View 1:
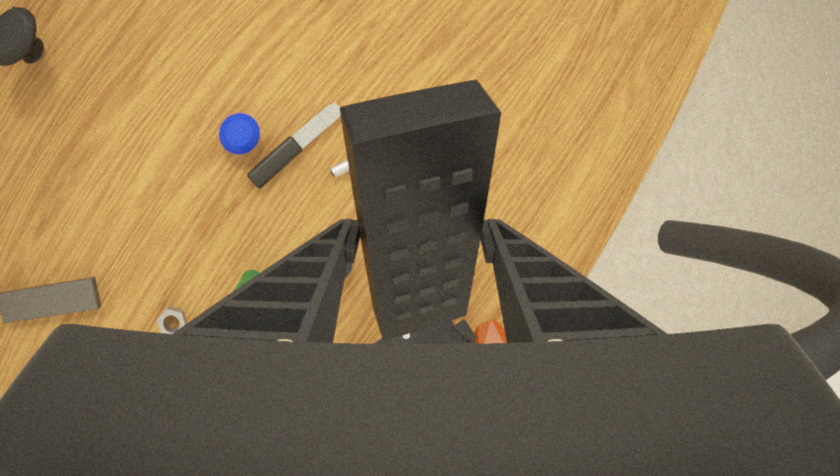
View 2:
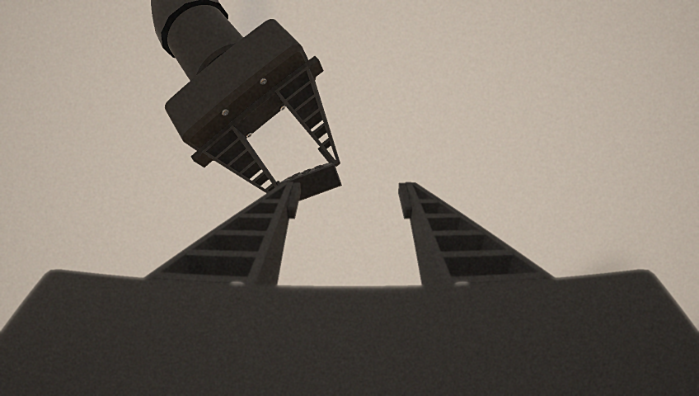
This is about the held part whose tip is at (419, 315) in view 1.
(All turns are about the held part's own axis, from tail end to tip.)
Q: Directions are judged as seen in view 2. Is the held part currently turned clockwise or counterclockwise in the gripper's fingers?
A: clockwise
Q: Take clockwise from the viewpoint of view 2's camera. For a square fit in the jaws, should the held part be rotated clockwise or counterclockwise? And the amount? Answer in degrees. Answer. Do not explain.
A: counterclockwise, 19°
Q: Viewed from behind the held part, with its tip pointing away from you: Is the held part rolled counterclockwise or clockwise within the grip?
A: counterclockwise
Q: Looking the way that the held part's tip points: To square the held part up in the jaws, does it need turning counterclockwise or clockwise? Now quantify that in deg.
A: clockwise, 19°
